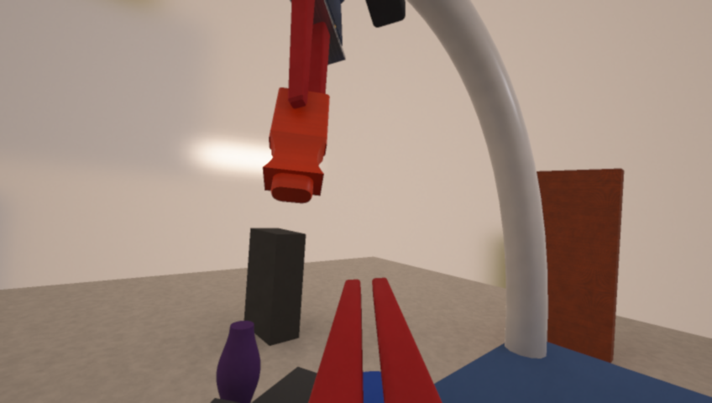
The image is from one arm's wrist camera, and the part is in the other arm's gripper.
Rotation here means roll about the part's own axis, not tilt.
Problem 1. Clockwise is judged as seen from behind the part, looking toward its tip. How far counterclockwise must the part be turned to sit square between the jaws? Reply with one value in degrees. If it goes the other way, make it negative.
-27
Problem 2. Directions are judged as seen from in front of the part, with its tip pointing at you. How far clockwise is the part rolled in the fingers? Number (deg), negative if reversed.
27
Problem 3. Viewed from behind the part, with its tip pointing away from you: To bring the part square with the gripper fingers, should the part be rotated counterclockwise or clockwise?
clockwise
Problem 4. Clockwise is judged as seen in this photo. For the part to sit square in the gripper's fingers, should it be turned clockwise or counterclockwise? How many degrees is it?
counterclockwise, 27°
